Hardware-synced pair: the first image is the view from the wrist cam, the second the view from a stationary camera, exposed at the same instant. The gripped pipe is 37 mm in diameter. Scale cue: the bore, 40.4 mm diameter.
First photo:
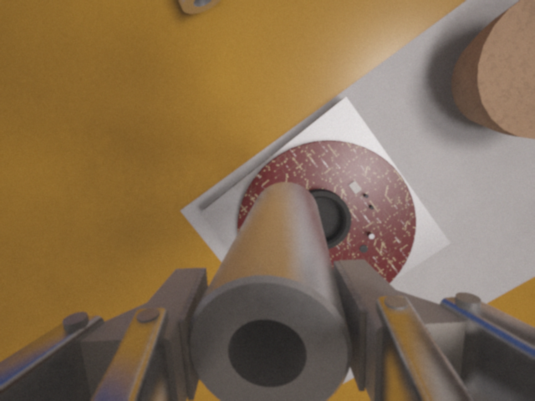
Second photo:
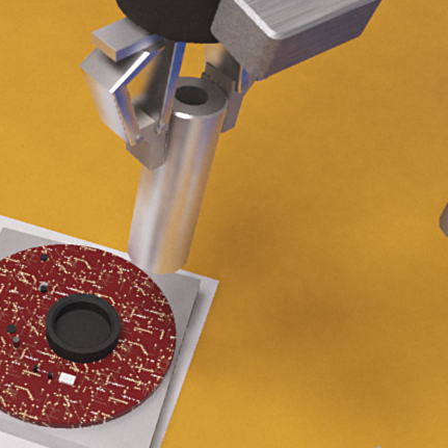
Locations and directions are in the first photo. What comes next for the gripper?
Tilt the gripped pipe's tail end 4 deg right, pivoting on its tip. Shift the gripped pipe 32.0 mm right and 29.2 mm down in the image. Then guide it straight in.
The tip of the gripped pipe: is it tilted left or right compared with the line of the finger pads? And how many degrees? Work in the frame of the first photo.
Right, 6 deg
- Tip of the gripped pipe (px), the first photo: (285, 213)
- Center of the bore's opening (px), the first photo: (320, 221)
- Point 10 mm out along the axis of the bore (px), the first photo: (321, 225)
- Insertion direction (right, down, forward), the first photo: [0.03, -0.22, 0.97]
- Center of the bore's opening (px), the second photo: (82, 322)
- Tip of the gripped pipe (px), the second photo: (157, 251)
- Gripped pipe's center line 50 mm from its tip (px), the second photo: (171, 189)
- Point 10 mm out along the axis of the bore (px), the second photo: (83, 313)
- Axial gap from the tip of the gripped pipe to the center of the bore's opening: 82.7 mm
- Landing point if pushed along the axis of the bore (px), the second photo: (144, 331)
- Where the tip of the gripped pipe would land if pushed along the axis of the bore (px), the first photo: (283, 187)
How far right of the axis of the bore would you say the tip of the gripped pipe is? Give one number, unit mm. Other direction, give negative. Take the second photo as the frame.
+43.3
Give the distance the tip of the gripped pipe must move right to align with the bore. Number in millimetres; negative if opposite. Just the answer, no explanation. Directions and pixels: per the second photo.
-43.3
